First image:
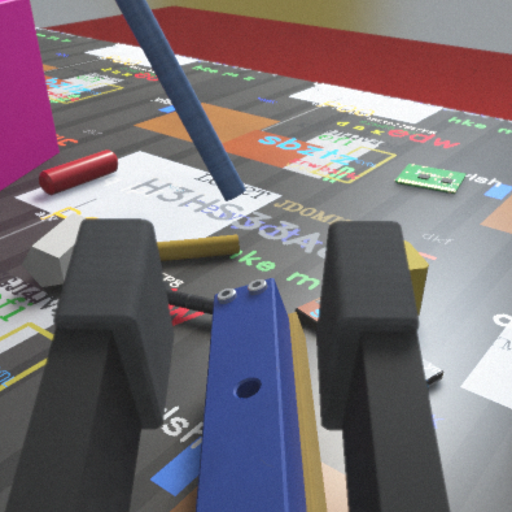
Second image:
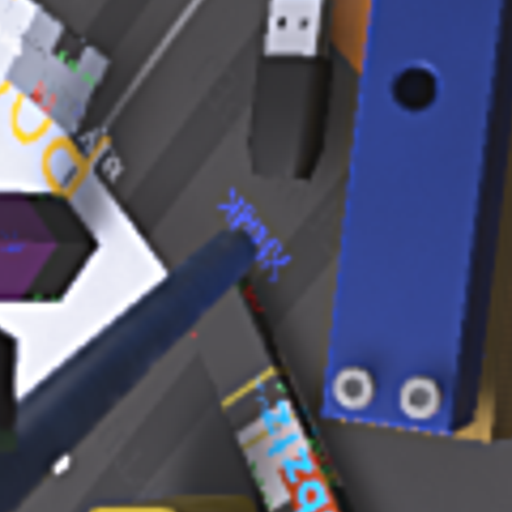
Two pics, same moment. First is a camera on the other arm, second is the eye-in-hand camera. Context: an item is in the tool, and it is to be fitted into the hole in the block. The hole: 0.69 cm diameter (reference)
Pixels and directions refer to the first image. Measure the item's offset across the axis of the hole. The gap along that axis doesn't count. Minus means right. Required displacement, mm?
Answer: 17 mm

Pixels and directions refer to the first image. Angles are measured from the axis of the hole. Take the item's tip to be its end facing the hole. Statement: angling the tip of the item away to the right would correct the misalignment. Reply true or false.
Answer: false

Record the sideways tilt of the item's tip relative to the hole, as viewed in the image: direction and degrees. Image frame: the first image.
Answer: Right, 7°

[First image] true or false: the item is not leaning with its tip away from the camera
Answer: true

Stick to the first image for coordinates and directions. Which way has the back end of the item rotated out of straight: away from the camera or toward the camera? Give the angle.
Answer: Away from the camera, 12°

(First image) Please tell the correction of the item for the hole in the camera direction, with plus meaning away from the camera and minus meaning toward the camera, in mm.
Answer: -24 mm

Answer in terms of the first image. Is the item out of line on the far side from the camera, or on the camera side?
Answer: On the far side from the camera, 24 mm.
